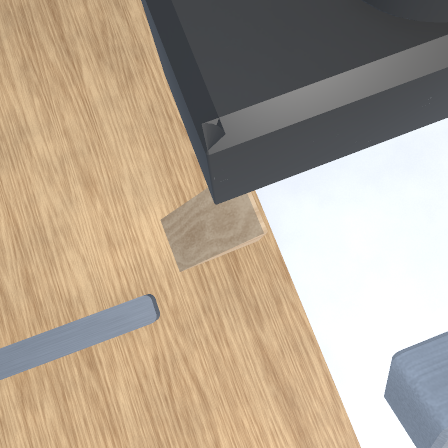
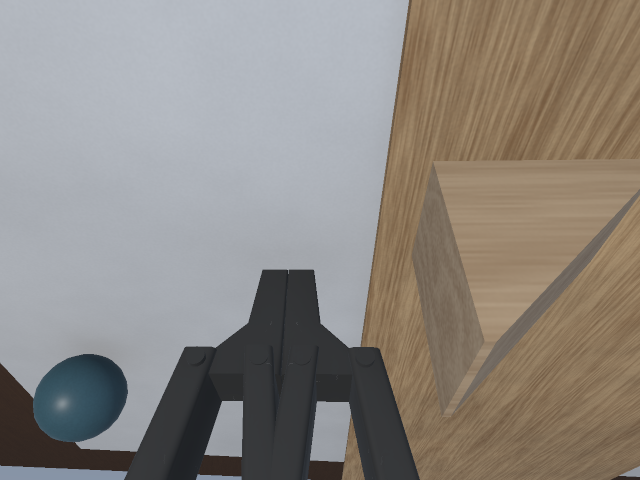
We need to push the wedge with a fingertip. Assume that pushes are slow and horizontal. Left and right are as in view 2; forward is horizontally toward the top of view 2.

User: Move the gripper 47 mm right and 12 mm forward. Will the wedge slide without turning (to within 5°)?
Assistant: No
